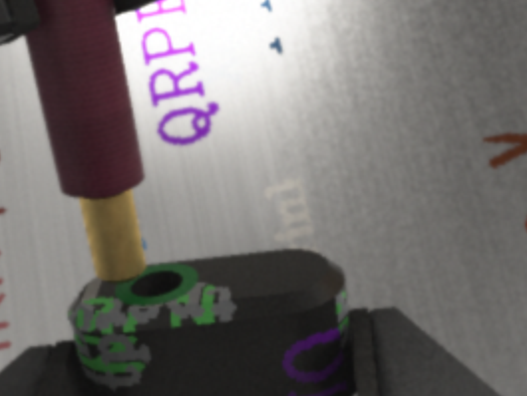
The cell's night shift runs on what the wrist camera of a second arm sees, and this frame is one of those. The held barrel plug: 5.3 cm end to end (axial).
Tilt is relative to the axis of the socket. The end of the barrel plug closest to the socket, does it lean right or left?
It leans left.
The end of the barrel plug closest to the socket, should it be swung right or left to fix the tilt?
It should be swung right.
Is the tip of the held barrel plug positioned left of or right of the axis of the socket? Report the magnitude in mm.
3.4 mm left
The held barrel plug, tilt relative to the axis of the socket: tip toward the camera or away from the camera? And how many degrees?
1° toward
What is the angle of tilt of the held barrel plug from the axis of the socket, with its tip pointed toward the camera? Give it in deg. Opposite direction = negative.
1
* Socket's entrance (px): (156, 284)
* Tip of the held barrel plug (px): (122, 275)
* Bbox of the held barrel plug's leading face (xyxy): [104, 267, 139, 283]
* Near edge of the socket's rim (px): (160, 296)
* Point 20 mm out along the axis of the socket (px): (115, 109)
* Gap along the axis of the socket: 1.5 mm
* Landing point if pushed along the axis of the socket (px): (125, 287)
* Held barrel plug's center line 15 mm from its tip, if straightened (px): (88, 146)
